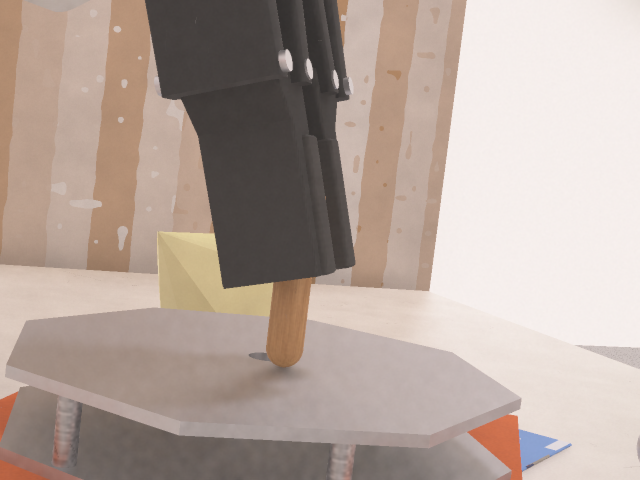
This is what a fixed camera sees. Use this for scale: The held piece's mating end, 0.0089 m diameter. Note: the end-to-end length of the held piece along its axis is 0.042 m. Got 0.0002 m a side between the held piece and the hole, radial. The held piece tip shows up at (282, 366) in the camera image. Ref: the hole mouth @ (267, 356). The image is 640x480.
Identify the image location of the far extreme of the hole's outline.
(267, 353)

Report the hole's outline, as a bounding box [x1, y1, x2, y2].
[248, 352, 285, 361]

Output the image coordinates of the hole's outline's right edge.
(285, 359)

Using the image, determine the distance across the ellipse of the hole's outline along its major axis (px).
37 px

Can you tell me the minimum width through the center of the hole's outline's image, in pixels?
8 px

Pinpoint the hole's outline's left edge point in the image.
(248, 354)

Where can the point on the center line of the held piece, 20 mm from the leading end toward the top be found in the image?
(292, 283)

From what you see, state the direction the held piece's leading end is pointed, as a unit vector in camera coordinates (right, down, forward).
[-0.12, 0.99, 0.09]

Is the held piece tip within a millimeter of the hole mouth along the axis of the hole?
yes

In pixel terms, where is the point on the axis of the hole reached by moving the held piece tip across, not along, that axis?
(267, 356)

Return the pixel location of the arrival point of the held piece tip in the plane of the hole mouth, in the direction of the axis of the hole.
(282, 367)

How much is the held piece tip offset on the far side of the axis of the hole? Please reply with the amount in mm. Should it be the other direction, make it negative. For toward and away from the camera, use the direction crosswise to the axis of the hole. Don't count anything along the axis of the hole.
-9.3

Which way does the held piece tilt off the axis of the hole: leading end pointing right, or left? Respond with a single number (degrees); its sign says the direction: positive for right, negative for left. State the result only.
0.0

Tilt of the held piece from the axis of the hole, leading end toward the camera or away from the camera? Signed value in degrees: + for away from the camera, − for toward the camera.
0.0

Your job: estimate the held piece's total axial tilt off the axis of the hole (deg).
0.0°
